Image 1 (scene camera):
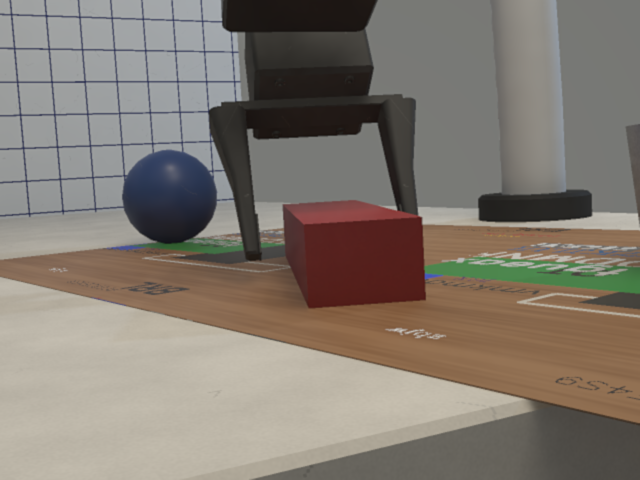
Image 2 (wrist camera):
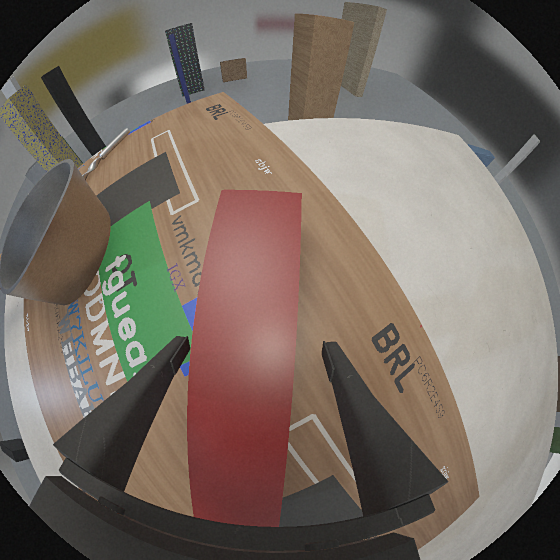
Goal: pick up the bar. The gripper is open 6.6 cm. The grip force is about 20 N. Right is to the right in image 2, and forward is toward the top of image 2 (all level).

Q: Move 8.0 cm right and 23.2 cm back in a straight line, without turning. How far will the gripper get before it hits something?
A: About 2.1 cm
